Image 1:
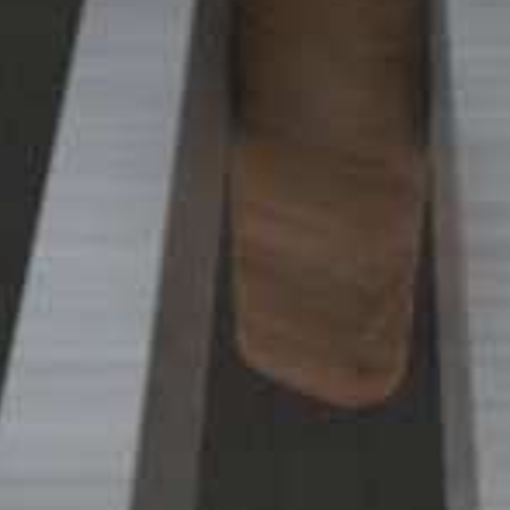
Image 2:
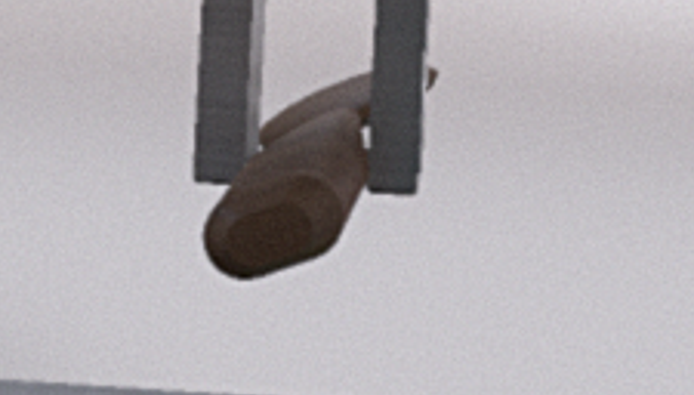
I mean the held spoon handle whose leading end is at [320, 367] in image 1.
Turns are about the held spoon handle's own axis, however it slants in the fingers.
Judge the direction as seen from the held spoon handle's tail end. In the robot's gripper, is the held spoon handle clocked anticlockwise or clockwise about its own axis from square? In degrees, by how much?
23° clockwise
